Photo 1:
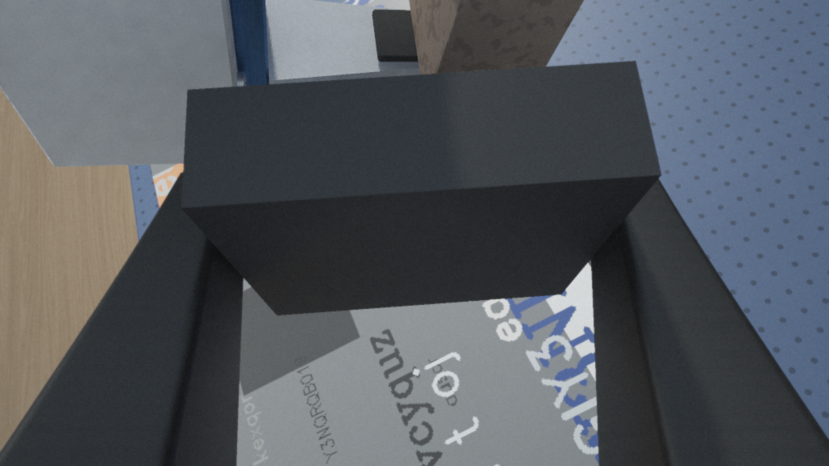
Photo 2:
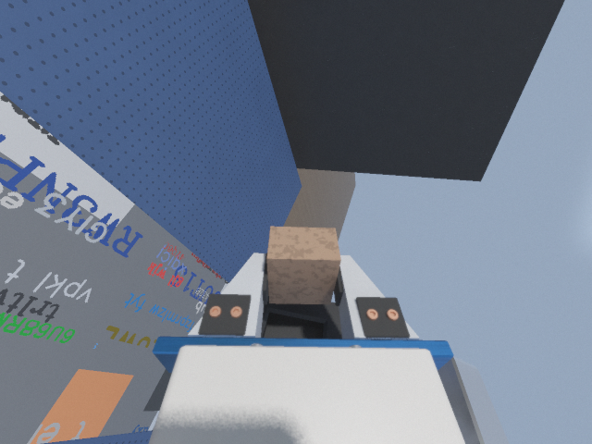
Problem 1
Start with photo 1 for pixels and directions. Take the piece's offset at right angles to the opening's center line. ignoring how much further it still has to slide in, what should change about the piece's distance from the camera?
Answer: make it closer

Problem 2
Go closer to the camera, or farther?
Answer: Closer.

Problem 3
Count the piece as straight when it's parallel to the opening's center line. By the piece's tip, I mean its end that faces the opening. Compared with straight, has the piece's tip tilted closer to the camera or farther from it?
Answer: Closer to the camera.

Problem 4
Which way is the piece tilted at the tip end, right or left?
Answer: Right

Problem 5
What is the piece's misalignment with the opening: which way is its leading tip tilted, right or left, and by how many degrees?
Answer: Right, 3 degrees

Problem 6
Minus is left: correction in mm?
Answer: -14.9 mm

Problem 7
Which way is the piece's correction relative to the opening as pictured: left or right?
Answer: Left

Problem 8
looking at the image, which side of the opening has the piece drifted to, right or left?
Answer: right
